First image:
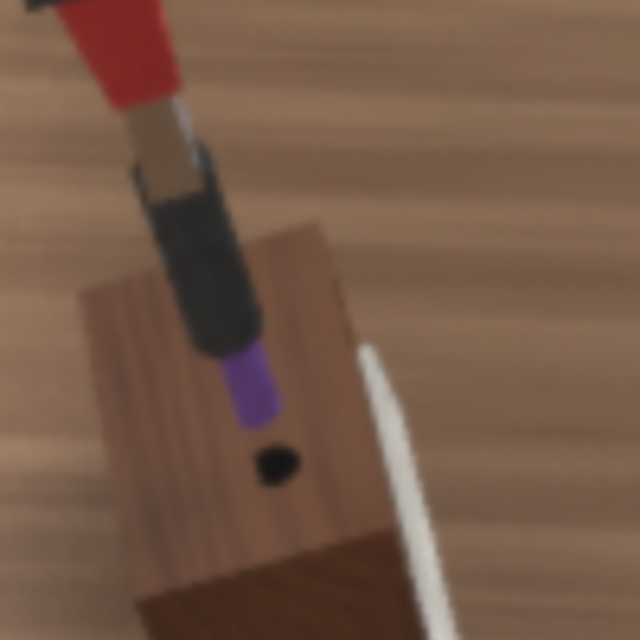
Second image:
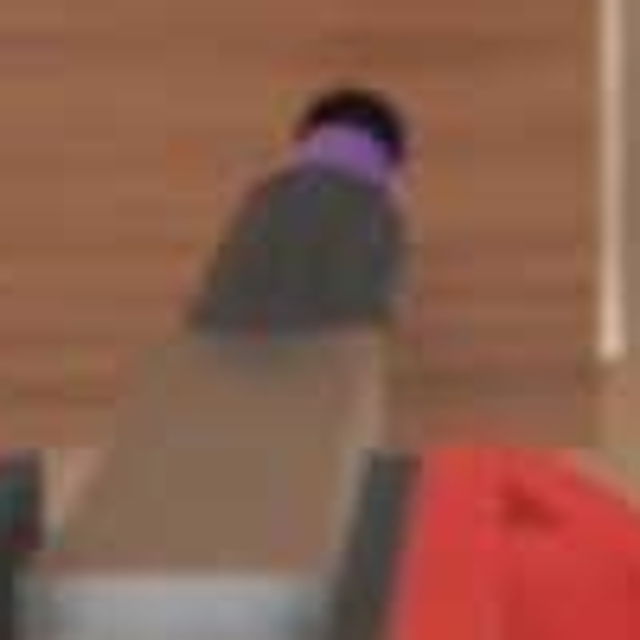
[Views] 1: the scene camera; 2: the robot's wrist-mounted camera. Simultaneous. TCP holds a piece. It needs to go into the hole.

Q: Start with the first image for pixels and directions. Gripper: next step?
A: It's lined up and straight, so guide it straight in.
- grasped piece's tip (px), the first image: (254, 410)
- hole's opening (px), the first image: (273, 466)
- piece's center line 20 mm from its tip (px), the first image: (206, 271)
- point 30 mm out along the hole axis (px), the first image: (203, 259)
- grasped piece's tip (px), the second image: (338, 180)
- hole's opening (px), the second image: (351, 142)
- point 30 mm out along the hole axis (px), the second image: (296, 303)
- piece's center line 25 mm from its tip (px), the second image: (288, 327)
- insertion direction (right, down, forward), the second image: [0.00, -0.12, 0.99]
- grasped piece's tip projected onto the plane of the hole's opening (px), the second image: (351, 142)
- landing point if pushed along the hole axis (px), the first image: (273, 466)
